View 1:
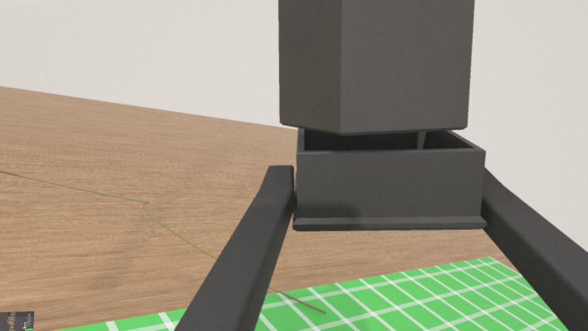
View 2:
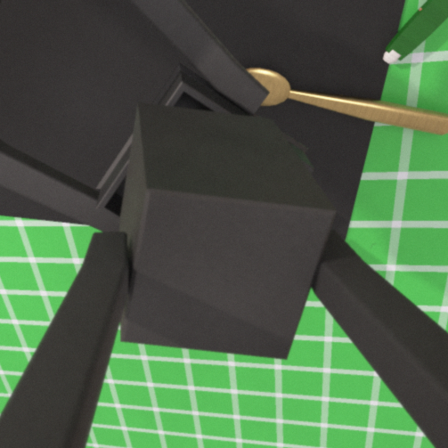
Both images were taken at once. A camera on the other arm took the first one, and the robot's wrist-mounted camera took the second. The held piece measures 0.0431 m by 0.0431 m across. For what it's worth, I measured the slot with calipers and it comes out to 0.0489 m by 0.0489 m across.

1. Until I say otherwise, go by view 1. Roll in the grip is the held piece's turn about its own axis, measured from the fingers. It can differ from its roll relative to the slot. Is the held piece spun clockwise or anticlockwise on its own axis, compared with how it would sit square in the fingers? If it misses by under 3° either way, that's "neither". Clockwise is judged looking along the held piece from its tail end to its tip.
Clockwise
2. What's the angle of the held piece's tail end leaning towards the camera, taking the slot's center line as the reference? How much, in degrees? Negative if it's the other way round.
-5
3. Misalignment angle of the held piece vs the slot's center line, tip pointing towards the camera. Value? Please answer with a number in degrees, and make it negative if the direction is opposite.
5
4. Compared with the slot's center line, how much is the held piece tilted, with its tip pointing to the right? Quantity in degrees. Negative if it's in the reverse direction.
0
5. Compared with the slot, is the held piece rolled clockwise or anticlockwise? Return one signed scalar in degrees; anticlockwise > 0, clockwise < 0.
25
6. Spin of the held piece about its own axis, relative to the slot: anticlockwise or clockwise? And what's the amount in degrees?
25° anticlockwise
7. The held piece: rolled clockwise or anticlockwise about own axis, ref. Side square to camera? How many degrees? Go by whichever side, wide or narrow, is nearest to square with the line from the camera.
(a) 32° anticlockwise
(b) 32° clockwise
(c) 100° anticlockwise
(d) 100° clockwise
a
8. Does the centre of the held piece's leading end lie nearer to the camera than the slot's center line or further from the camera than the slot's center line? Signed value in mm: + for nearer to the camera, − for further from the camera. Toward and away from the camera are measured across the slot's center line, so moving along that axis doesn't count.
8
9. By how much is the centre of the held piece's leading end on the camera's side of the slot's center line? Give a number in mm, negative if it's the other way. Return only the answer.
8
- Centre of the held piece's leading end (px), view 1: [366, 127]
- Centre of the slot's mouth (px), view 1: [376, 133]
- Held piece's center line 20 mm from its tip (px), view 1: [367, 63]
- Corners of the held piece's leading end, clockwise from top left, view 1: [282, 125], [383, 121], [462, 129], [341, 135]
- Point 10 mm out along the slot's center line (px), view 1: [376, 103]
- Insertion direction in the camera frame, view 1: [0.02, 0.97, 0.26]
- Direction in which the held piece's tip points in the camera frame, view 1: [0.01, 0.99, 0.17]
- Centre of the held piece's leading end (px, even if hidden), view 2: [192, 171]
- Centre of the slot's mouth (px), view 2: [201, 189]
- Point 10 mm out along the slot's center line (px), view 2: [203, 200]
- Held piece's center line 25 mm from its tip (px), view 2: [201, 204]
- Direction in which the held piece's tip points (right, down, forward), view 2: [0.02, -0.47, 0.88]
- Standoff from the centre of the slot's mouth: 3 mm
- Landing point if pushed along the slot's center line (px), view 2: [191, 168]
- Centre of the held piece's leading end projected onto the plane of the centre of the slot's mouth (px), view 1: [366, 137]
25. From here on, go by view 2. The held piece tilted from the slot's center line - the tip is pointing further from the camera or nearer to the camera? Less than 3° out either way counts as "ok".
Nearer
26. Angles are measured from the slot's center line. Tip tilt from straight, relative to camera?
4° toward the camera.
